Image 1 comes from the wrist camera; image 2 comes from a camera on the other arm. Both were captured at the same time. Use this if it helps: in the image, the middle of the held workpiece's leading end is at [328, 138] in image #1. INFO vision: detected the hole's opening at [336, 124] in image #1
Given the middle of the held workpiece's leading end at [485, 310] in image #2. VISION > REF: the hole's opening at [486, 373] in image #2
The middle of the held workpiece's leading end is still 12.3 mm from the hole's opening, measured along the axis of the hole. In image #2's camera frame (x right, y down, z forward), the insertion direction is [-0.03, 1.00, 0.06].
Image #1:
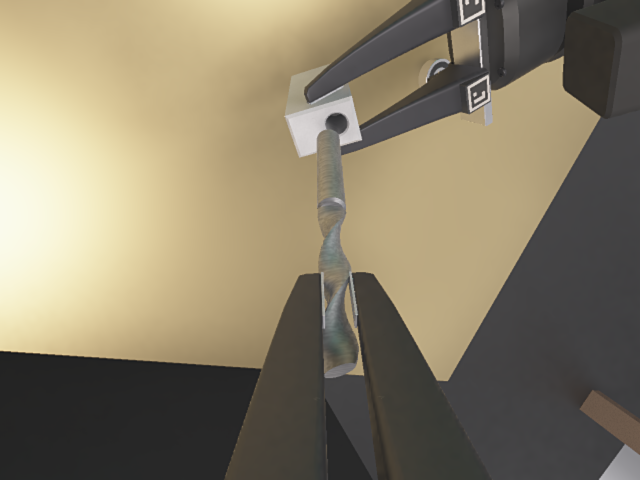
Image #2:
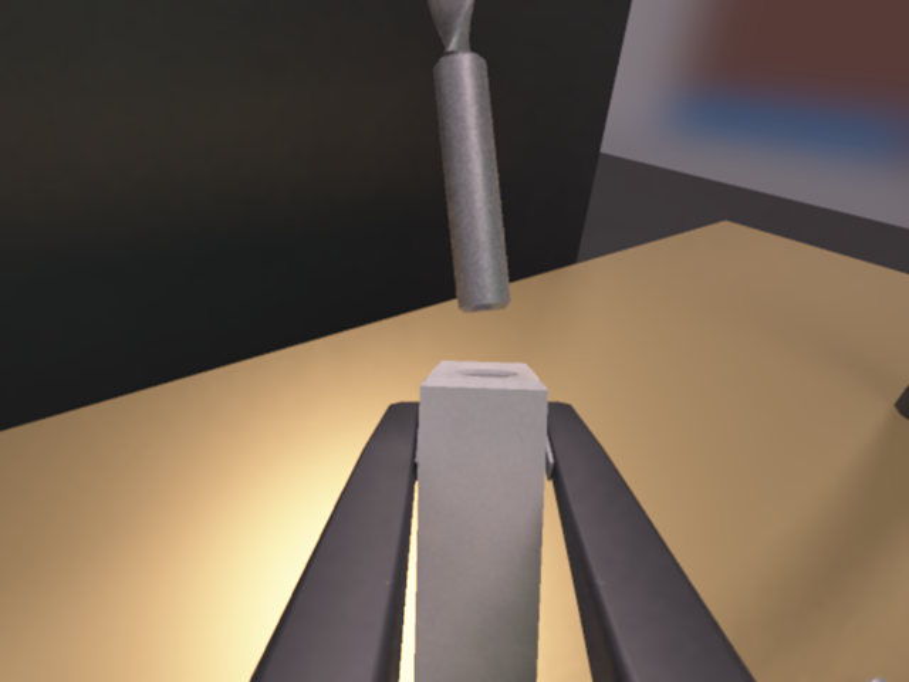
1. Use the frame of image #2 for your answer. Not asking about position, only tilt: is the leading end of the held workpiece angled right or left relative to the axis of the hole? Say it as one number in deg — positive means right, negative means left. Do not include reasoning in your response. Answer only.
8
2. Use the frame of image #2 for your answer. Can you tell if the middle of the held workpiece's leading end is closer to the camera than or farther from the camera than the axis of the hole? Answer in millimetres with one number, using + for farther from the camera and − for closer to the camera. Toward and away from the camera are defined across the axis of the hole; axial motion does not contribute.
5
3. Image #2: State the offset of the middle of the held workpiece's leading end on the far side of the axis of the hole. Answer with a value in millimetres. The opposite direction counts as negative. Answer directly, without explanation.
5
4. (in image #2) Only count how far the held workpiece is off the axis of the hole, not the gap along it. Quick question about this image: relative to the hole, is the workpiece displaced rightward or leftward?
It's displaced leftward.
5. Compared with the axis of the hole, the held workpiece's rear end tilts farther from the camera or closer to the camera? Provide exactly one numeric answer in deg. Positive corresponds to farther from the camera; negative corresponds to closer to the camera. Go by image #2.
2
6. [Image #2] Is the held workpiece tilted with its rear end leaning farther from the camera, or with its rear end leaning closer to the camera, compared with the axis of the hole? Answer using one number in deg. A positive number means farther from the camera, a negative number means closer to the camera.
2
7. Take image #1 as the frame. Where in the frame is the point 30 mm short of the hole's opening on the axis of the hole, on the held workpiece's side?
[339, 150]
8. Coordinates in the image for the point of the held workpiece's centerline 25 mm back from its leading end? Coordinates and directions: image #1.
[329, 169]
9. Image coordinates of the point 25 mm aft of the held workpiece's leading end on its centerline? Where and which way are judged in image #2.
[472, 189]
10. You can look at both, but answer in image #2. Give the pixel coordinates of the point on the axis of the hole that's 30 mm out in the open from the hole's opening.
[491, 219]
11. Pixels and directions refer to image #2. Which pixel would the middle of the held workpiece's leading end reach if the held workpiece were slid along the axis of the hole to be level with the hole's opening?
[483, 370]
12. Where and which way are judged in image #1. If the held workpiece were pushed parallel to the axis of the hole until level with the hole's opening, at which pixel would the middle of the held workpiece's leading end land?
[327, 128]
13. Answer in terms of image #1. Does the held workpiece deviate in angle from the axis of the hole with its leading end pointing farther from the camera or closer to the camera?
closer
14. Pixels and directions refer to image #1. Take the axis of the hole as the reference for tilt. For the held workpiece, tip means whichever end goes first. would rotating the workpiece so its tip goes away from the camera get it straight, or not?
yes
